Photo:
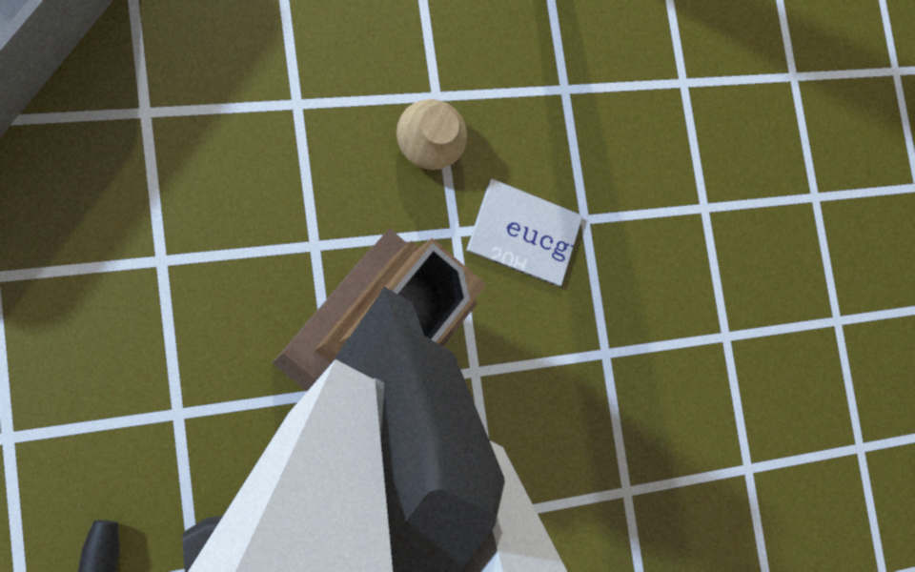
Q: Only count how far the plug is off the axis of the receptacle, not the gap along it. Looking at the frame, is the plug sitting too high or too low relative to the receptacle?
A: Too low
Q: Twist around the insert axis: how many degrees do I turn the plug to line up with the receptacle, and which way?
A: 10°, clockwise
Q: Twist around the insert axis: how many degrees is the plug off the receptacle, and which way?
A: 10°, counterclockwise
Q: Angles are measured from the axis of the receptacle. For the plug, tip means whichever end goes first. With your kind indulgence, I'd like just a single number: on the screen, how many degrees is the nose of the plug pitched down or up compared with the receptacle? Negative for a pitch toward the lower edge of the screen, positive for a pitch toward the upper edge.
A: +30°
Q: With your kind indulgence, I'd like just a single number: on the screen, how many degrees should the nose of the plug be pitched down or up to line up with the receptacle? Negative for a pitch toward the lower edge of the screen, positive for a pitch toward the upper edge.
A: -30°
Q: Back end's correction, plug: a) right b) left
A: a
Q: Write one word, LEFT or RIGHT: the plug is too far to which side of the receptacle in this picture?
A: LEFT
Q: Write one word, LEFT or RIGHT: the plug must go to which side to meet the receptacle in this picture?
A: RIGHT
